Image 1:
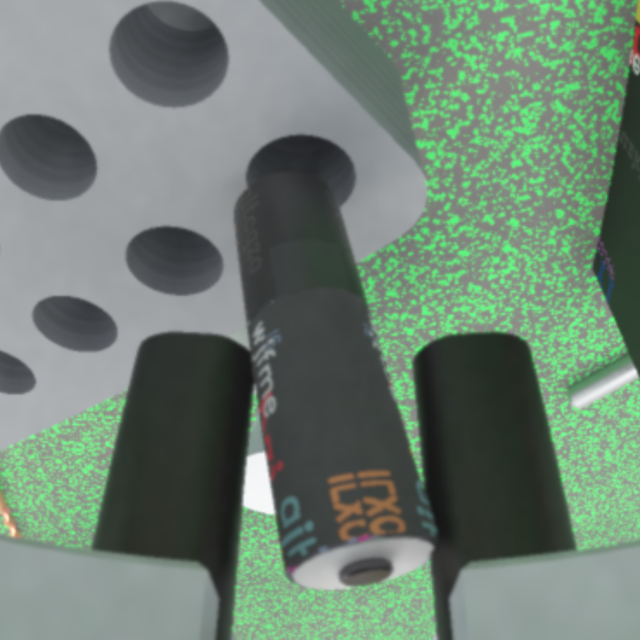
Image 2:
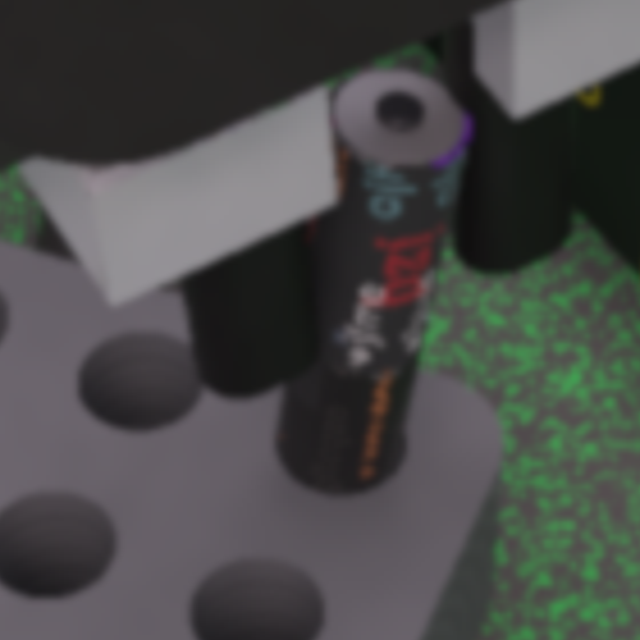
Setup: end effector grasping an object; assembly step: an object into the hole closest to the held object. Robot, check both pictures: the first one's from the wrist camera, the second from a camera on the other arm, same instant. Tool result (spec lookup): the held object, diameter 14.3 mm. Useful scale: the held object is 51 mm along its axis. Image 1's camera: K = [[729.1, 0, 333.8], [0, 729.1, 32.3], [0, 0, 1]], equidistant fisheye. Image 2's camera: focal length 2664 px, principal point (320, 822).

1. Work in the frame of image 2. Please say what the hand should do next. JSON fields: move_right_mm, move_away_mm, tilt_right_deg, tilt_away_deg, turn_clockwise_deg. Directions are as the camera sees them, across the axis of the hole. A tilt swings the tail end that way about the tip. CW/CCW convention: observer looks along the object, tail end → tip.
{"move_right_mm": 0.6, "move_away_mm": 3.4, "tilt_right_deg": -7, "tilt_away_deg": -2, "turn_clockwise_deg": 0}
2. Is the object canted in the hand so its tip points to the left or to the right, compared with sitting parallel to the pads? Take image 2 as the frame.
Left
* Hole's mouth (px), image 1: (300, 179)
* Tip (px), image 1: (285, 210)
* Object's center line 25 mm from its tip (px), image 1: (316, 359)
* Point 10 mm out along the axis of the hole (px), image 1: (302, 228)
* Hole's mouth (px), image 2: (341, 443)
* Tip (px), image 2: (336, 448)
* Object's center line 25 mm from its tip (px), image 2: (365, 294)
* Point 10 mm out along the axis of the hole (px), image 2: (341, 387)
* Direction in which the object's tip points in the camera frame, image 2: [-0.12, 0.53, 0.84]
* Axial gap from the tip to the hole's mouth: 3.4 mm
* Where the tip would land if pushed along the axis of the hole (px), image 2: (336, 466)
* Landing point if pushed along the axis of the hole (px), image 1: (285, 194)
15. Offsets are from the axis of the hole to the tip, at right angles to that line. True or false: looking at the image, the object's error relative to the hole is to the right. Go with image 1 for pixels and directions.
False
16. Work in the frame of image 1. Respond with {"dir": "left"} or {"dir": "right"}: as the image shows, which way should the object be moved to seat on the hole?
{"dir": "right"}
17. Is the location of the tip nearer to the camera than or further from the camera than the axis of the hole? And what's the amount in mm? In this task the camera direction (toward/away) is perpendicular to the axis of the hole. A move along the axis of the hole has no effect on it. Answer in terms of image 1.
2.8 mm further
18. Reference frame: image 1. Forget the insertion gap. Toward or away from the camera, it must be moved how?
Toward the camera
